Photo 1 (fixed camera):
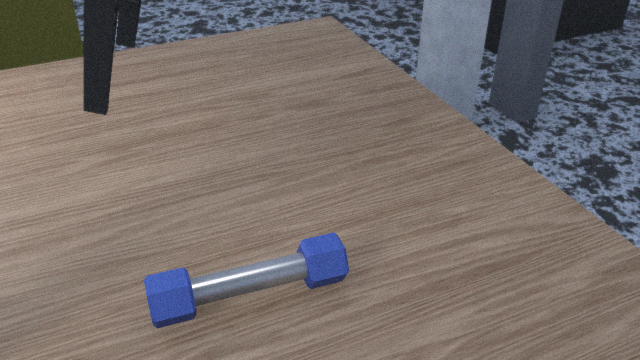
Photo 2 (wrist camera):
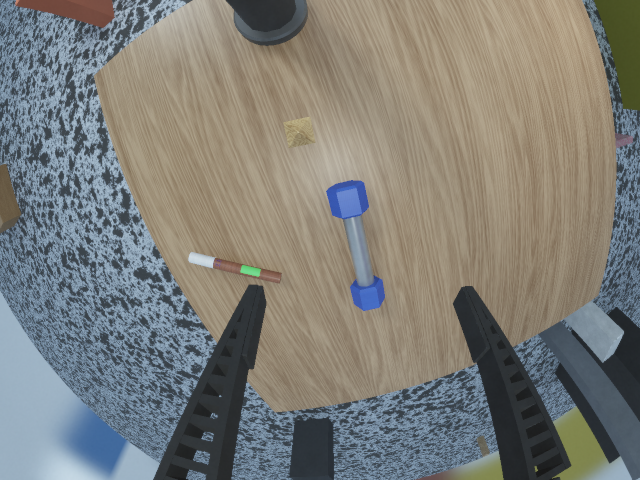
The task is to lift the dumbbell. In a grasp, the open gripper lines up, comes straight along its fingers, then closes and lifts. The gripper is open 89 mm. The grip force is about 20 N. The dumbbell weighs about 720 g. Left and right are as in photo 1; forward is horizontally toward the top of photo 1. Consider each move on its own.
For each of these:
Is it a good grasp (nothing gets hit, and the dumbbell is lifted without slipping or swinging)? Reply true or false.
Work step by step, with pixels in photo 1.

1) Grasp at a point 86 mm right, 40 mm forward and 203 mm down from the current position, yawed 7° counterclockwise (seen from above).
Open fingertips: [260, 234] and [273, 303]
Their height above the table: 27 mm
Way in: clear.
The fingers overlap it by 6 mm from their tips.
They meet a corner or a slope.
That's too steep for friction to hold.
Answer: false

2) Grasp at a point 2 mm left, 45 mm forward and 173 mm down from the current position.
Open fingertips: [168, 204] and [155, 271]
Their height above the table: 58 mm
Way in: clear.
Between the pads: nothing. They close 17 mm short of it.
Answer: false
